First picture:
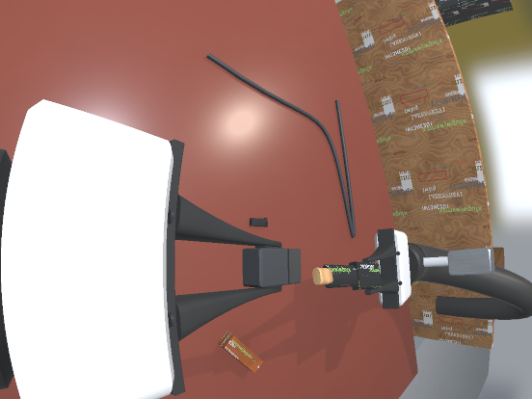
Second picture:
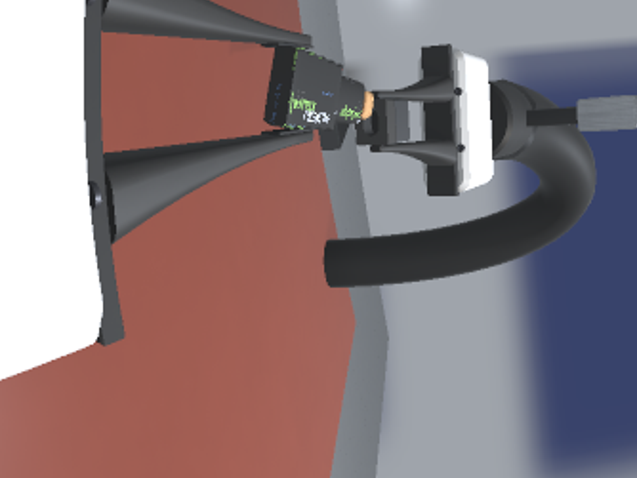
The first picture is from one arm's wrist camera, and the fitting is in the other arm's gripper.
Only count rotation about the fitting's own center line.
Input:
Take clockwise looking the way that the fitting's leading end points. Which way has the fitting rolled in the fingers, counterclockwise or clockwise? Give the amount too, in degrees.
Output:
clockwise, 8°
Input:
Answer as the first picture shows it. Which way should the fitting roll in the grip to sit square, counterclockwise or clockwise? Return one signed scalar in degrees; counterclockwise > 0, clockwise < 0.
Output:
-8
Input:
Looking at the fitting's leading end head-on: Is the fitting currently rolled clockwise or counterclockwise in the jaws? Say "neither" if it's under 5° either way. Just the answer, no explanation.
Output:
counterclockwise
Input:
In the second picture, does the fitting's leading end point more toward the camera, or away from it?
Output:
away
